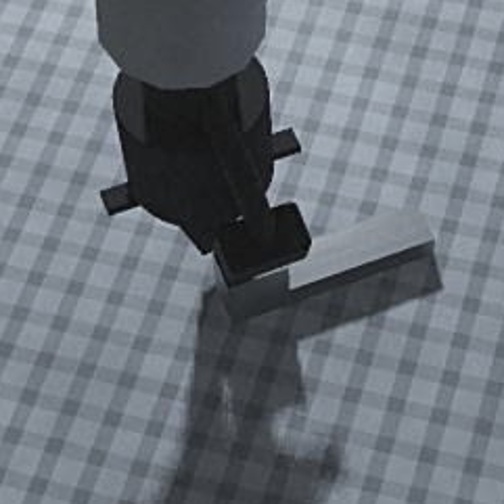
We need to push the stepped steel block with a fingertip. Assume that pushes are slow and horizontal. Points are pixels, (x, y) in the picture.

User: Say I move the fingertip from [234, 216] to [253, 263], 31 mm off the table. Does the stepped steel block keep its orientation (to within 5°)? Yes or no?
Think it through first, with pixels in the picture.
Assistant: In the picture, it goes mostly down.
The center of mass is at [303, 265]. Projected to the push's height, it's at [302, 245].
The push's line passes left of the center of mass.
Pushing down, left of the center of mass, turns it counterclockwise.
Answer: No
